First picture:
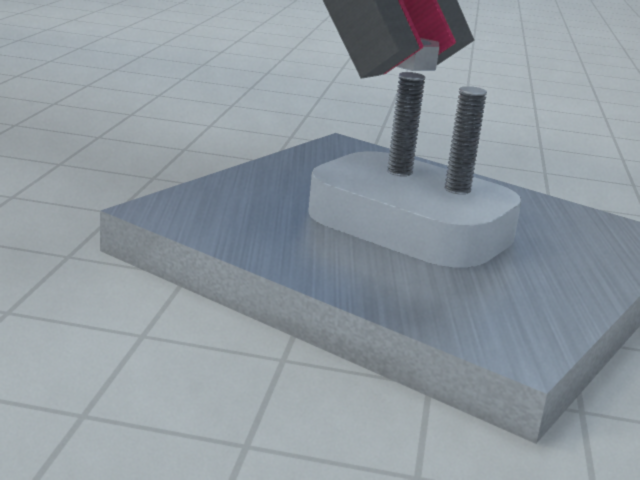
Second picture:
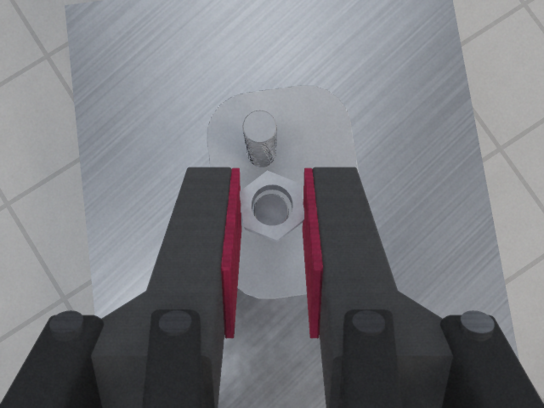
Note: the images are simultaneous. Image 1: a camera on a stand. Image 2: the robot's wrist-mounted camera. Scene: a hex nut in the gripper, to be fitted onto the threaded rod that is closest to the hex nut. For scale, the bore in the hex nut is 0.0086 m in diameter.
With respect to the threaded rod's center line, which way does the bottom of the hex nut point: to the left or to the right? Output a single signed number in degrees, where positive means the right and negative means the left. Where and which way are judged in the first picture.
-0.1

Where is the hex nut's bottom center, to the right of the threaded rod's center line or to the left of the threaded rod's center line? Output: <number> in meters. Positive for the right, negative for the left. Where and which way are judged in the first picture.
-0.0001
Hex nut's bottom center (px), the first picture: [413, 65]
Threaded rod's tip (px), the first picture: [412, 74]
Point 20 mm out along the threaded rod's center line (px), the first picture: [421, 4]
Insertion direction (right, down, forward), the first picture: [-0.09, 0.92, 0.39]
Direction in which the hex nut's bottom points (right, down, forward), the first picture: [-0.09, 0.92, 0.39]
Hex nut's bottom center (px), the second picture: [272, 209]
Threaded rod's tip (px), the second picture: [271, 210]
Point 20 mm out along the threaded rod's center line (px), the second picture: [271, 198]
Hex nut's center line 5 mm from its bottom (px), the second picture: [272, 206]
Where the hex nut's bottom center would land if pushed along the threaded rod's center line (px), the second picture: [272, 210]
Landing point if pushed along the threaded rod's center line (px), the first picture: [411, 75]
